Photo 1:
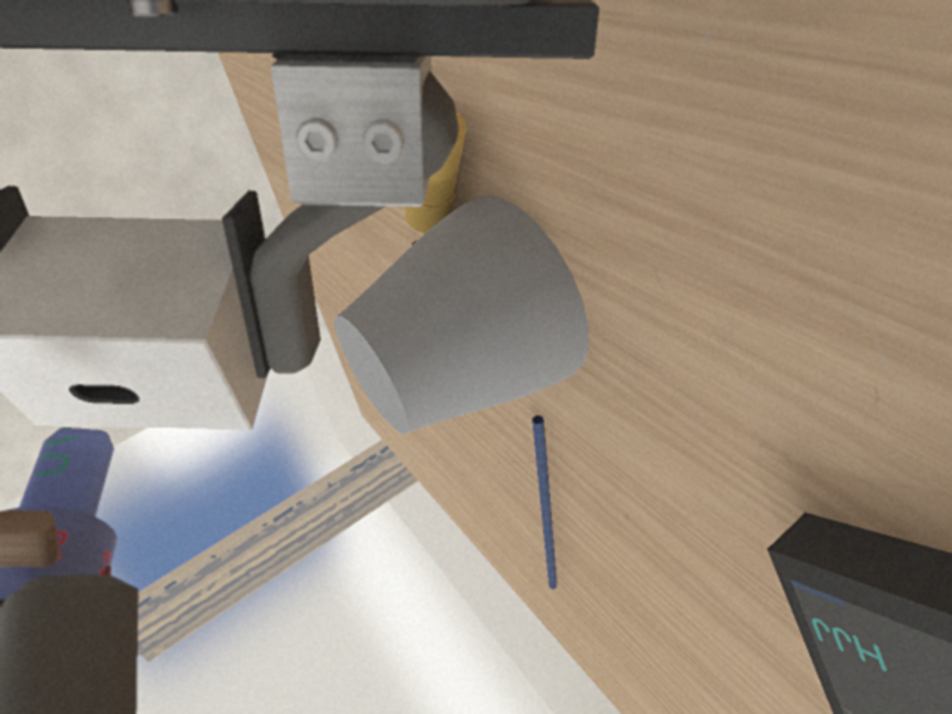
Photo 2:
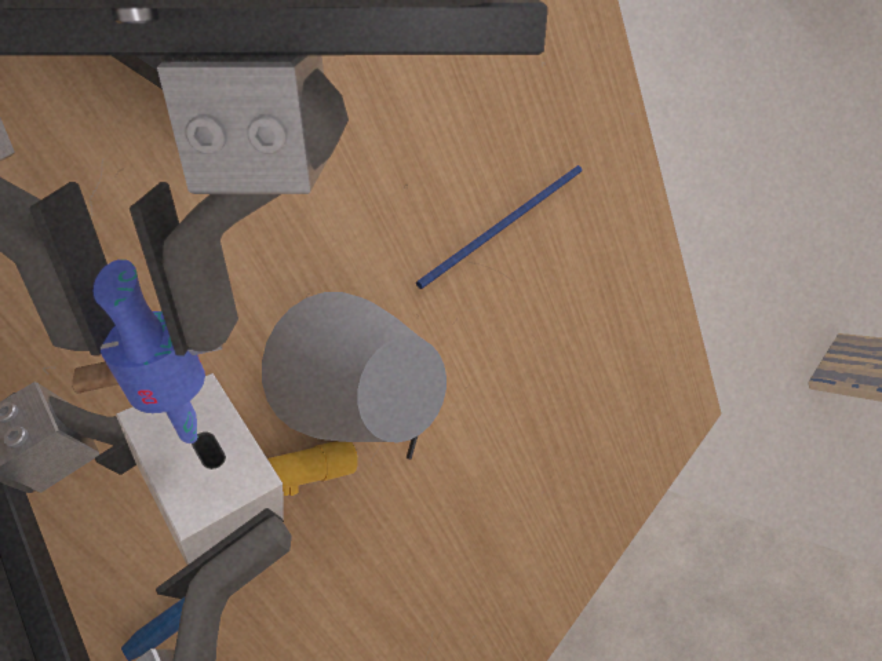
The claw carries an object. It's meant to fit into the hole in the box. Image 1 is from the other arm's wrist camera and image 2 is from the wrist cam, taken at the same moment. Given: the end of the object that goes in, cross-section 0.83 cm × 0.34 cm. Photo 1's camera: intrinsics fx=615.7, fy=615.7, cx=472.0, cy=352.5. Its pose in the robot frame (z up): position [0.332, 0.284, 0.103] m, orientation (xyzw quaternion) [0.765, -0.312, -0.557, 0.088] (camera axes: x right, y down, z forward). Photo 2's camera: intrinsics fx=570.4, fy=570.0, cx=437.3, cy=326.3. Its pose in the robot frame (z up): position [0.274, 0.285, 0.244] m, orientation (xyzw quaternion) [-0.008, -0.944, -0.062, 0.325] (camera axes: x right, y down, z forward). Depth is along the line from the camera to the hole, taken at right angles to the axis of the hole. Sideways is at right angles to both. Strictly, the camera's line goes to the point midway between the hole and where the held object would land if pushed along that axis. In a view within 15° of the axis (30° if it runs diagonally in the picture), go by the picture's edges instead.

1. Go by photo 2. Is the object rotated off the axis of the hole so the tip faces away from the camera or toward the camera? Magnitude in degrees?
10° toward
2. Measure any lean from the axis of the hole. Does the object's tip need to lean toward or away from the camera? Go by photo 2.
It needs to lean away from the camera.
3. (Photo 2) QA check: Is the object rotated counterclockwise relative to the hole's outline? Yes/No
No
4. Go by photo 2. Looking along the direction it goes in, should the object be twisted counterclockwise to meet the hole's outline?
Yes.
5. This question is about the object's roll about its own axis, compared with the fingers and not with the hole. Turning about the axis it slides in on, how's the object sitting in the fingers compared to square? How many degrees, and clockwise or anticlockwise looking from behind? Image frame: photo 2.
18 degrees anticlockwise
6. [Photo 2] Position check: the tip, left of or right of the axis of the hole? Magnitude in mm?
2.6 mm left
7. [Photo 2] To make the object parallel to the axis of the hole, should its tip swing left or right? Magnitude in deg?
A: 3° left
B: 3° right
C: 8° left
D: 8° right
C
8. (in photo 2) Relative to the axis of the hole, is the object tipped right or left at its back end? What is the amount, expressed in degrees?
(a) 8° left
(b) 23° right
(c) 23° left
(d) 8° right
a
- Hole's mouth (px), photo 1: (104, 394)
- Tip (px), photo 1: (83, 433)
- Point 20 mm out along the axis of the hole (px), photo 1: (42, 523)
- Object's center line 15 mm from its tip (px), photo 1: (50, 533)
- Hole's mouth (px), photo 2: (208, 450)
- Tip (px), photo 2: (191, 431)
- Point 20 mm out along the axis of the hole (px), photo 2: (198, 400)
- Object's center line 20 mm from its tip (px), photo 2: (159, 368)
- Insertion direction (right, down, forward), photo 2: [-0.19, 0.65, 0.74]
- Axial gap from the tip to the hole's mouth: 8.1 mm
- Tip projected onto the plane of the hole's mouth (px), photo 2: (195, 450)
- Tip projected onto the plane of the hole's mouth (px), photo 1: (106, 385)
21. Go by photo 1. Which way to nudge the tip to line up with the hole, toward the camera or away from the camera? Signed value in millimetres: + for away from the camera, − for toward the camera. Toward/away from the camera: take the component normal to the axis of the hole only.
2.7
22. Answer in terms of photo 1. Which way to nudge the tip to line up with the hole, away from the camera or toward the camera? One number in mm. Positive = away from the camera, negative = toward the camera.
2.7
